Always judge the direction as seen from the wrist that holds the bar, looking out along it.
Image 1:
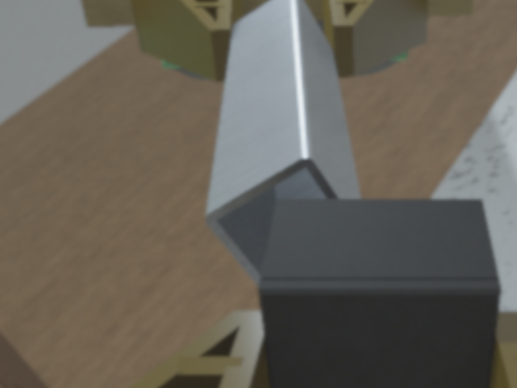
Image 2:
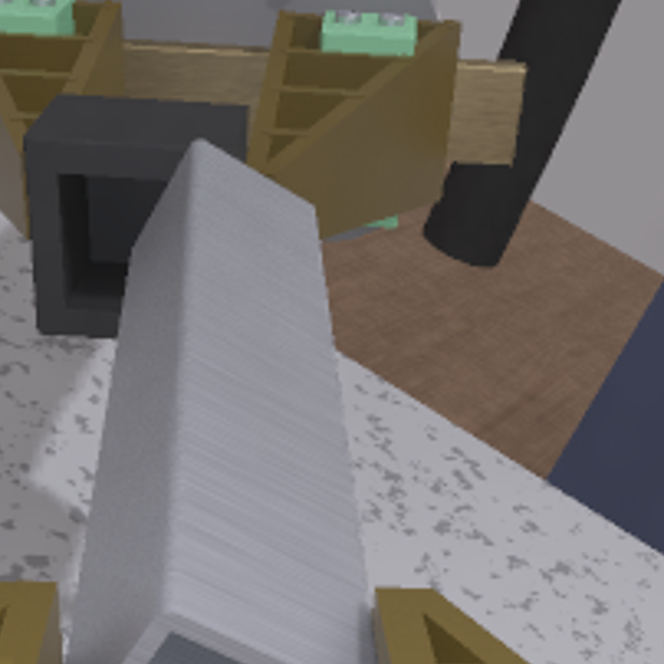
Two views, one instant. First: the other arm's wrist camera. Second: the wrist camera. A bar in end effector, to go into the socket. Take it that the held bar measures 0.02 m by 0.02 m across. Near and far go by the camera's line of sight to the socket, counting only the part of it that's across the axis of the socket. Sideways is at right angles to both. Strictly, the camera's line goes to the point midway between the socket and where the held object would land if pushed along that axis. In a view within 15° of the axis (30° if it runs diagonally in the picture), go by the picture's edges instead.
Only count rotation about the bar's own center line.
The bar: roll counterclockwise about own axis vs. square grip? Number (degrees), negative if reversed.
-29
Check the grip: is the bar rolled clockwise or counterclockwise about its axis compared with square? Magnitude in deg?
clockwise, 29 degrees
